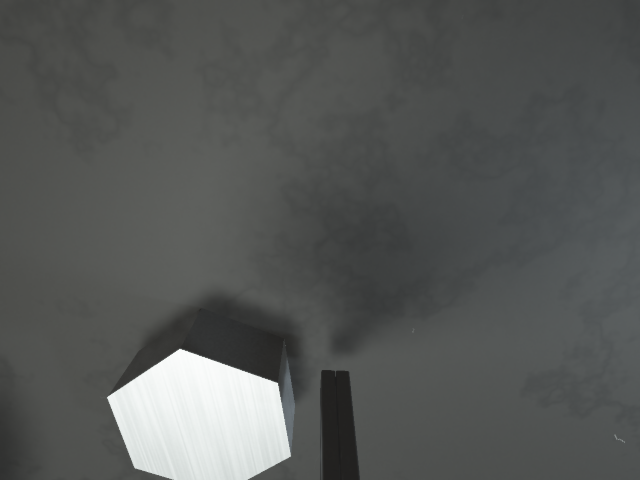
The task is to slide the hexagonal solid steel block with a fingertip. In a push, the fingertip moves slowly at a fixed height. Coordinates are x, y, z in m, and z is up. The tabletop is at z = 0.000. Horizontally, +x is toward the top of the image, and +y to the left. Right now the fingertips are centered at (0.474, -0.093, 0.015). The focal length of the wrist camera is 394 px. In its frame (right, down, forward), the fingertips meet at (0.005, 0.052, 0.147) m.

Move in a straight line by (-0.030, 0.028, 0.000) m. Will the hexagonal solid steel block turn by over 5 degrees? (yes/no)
yes

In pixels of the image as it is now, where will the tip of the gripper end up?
(263, 439)
